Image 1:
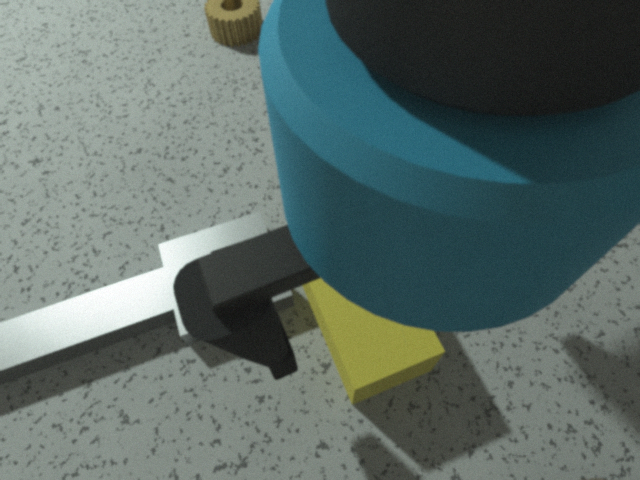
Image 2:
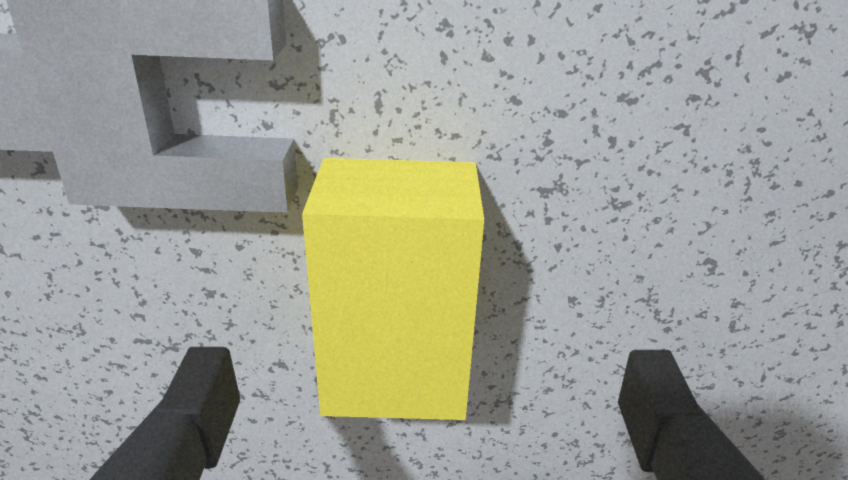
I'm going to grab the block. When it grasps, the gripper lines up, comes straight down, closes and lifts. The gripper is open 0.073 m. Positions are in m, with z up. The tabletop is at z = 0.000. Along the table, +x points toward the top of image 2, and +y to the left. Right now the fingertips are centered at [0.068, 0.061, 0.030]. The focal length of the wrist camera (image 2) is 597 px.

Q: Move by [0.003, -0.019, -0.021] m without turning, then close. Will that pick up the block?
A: No
